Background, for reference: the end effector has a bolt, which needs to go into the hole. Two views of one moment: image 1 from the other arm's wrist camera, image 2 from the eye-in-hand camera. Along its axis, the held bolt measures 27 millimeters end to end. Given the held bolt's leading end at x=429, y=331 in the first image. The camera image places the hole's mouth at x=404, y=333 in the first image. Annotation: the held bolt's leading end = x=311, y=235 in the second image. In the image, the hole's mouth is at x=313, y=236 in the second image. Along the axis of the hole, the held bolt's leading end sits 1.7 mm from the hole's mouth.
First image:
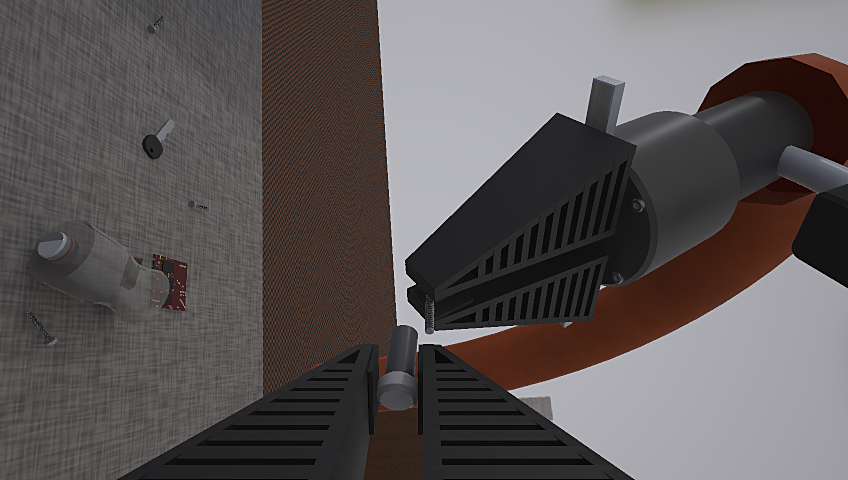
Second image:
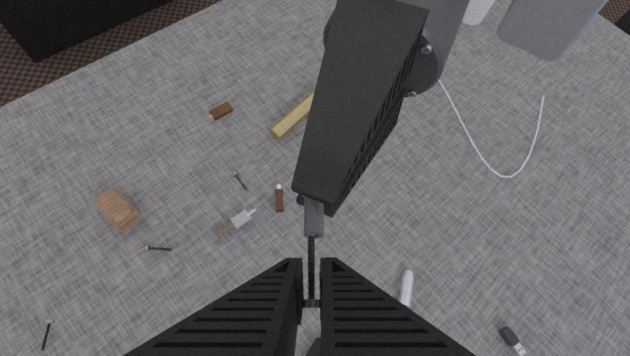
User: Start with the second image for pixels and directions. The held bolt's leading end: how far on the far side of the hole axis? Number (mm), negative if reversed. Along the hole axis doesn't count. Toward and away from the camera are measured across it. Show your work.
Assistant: The second image: tip at x=311, y=235, hole at x=313, y=236
The first image: tip at x=429, y=331, hole at x=404, y=333
Let g be the gap along the axis, d the offset away from the second image's camera, and s the offset to the right in the second image
s ≈ -1.1 mm
In the second image it looks -0.4 mm out along the axis: 0.97 g + 0.26 d = -0.4
In the first image it looks 7.6 mm across the axis (right is positive): -0.98 d - 0.18 s = 7.6
Solving: g = 1.6 mm, d = -7.6 mm
Answer: -7.6

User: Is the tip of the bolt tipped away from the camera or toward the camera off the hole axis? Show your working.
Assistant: If it were straight, the bolt would be seen about 75° from end-on
It's seen about 76° from end-on
Its back end leans 76 - 75 = 1° away from the camera, so its tip points toward the camera
Answer: toward

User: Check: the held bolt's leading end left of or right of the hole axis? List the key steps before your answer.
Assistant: Tip at x=311, y=235, hole at x=313, y=236
Gap along the axis ≈ 1.7 mm
Pushed straight in, it lands at x=311, y=231
Its miss has a component of 2.6 px left
Scale that way ≈ 2.49 px/mm
Offset = 2.6 / 2.49 = 1.0 mm
Answer: left

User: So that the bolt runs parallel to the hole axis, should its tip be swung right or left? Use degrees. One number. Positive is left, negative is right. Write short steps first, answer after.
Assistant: Tip at x=311, y=235
20 mm back along its center line: x=311, y=288
If it were straight, that would be at x=311, y=288
The difference has a component of 0.4 px right
At about 2.71 px/mm, that's 0.4 / 2.71 = 0.1 mm
Its back end leans asin(0.1 / 20) = 0° that way
Answer: 0
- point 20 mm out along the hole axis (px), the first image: x=409, y=289
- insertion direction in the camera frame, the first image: [-0.05, 0.59, -0.80]
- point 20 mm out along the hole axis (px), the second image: x=313, y=286
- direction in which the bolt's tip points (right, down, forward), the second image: [-0.01, -0.92, 0.39]
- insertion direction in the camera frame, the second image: [0.00, -0.91, 0.41]
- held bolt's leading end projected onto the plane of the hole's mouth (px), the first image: x=429, y=335

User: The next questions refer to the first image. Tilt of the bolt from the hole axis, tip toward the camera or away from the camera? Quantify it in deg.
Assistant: 0°
